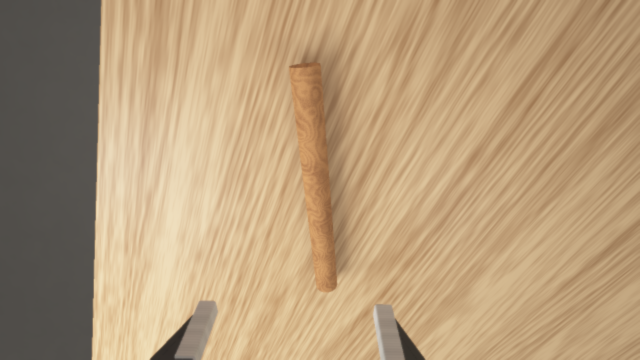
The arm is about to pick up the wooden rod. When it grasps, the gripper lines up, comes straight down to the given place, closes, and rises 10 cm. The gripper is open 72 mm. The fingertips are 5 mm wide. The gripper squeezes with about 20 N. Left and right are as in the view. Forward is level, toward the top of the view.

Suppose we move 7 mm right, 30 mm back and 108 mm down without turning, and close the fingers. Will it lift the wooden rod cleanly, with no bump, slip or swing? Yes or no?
No
